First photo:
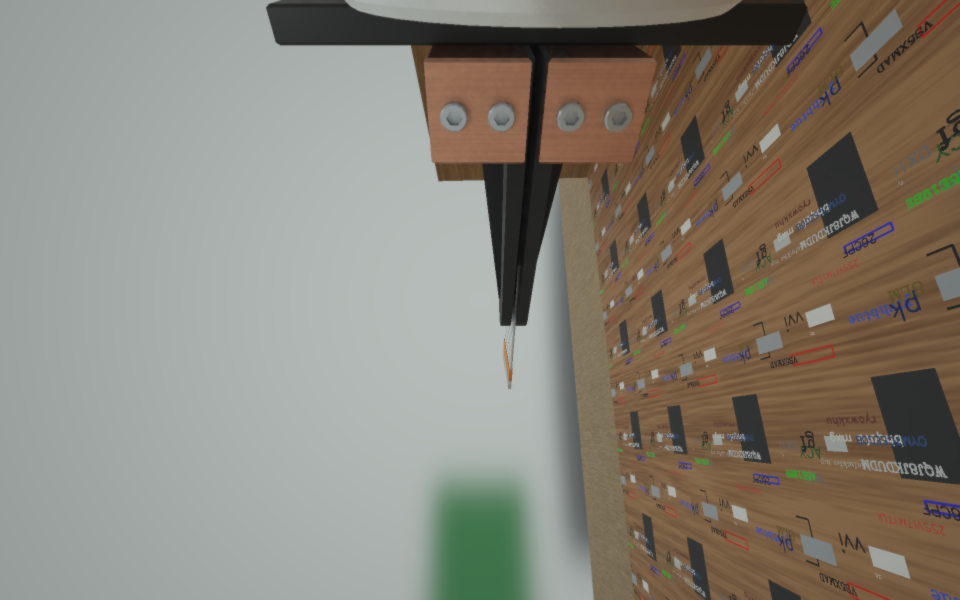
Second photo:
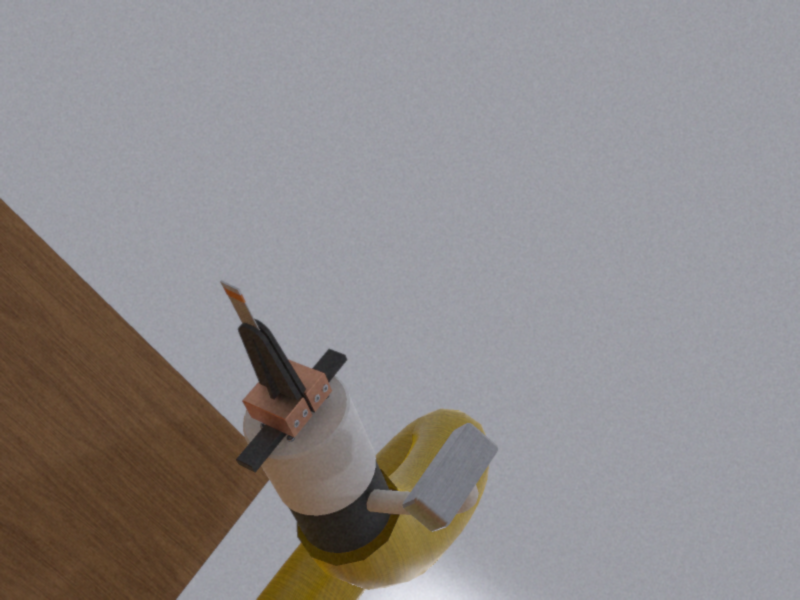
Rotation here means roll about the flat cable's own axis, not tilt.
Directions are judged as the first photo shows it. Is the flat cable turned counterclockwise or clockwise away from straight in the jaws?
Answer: counterclockwise

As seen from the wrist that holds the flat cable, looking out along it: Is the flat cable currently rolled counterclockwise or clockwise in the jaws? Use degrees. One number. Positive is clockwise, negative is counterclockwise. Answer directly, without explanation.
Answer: -4.5

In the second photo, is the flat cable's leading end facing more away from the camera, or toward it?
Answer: toward

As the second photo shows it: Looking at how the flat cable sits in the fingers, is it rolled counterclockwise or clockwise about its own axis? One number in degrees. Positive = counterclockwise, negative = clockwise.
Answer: -4.5
